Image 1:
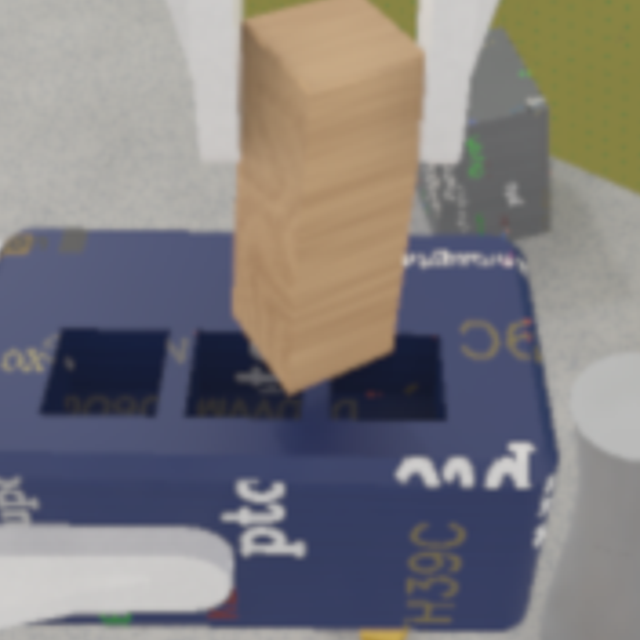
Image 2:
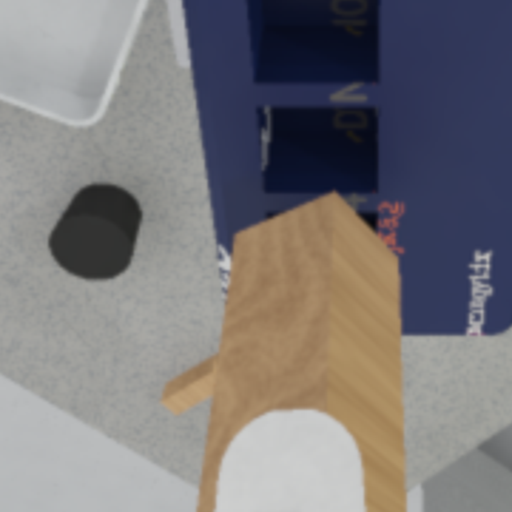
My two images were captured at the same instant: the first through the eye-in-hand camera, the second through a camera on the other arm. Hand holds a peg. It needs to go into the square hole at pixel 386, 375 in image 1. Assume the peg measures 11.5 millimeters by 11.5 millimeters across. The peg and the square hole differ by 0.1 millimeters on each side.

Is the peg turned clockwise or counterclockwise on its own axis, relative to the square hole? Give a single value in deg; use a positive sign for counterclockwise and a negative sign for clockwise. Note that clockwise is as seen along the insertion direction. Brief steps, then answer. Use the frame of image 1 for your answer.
Across its tip, its midline runs from [260, 354] to [359, 314]
Matched to the square hole, that would run from [253, 330] to [368, 337]
So it's rolled about 32° counterclockwise
So: 32
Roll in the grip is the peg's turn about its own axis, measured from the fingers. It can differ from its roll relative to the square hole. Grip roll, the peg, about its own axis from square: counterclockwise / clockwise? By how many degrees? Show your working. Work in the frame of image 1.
Across its tip, its midline runs from [260, 354] to [359, 314]
Square in the fingers, that would run from [253, 331] to [368, 336]
So it's rolled about 31° counterclockwise
So: counterclockwise, 31°
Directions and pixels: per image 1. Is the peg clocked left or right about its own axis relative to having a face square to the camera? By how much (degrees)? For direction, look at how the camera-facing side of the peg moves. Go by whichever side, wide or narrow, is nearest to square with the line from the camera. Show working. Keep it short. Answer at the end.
Across its tip, its midline runs from [260, 354] to [359, 314]
Square to the camera, that would run from [253, 329] to [368, 338]
So it's rolled about 34° right
So: right, 34°
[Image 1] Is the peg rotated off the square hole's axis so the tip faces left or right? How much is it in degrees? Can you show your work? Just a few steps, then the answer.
Tip at [311, 334]
30 mm back along its center line: [331, 87]
If it were straight, that would be at [311, 85]
The difference has a component of 19.6 px right
At about 12.0 px/mm, that's 19.6 / 12.0 = 1.6 mm
Its back end leans asin(1.6 / 30) = 3° that way, so its tip points left
So: left, 3°
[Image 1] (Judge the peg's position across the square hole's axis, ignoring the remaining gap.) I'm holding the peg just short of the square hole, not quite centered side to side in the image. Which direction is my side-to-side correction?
Rightward.
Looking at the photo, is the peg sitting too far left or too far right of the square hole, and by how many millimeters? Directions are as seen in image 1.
Too far left, 7.7 mm
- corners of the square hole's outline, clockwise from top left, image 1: [330, 332], [440, 334], [447, 422], [328, 420]
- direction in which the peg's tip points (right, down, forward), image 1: [-0.07, 0.79, 0.61]
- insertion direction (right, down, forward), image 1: [-0.01, 0.79, 0.61]
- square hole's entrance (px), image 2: [323, 249]
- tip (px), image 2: [318, 243]
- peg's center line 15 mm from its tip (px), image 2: [310, 384]
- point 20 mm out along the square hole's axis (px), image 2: [315, 419]
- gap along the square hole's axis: 6.1 mm
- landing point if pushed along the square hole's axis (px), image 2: [320, 198]
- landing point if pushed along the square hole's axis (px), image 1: [311, 374]
